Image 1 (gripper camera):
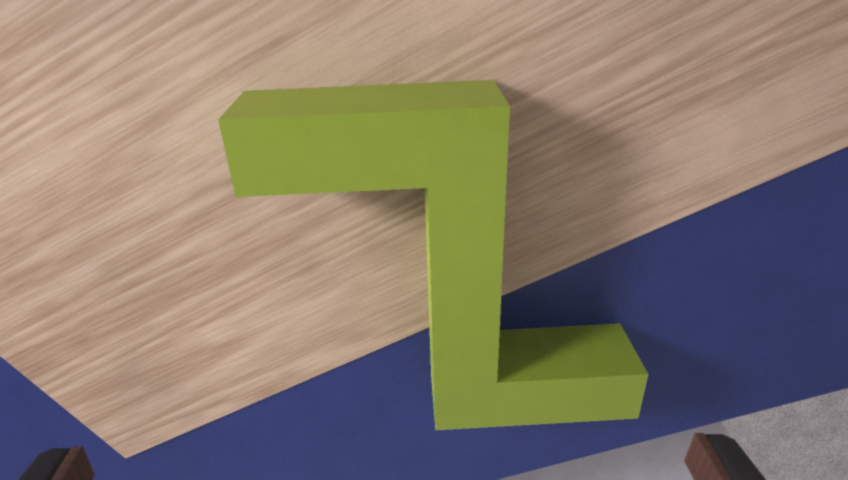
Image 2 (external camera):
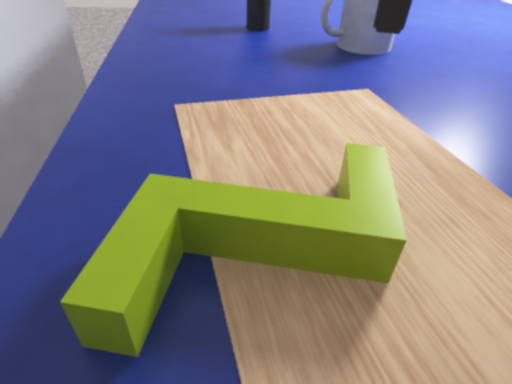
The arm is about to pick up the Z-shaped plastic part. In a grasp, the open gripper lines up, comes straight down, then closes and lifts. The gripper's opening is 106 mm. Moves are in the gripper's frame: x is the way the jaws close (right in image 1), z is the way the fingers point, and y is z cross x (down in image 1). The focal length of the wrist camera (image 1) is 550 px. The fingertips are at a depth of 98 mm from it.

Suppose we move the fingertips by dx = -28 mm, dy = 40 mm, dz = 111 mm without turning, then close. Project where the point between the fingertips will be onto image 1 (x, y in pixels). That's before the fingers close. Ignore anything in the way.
(323, 284)

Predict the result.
A finger hits the Z-shaped plastic part on the way in.

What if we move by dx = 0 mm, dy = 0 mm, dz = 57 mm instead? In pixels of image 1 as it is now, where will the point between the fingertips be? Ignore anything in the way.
(396, 275)

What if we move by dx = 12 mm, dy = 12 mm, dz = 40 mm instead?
(443, 351)

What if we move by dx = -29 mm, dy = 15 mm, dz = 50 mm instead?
(286, 337)

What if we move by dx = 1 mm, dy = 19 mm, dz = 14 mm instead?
(403, 458)

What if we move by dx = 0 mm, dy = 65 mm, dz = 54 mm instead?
(397, 448)

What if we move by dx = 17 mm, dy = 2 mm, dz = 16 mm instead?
(479, 392)

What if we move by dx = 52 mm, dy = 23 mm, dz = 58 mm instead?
(574, 337)
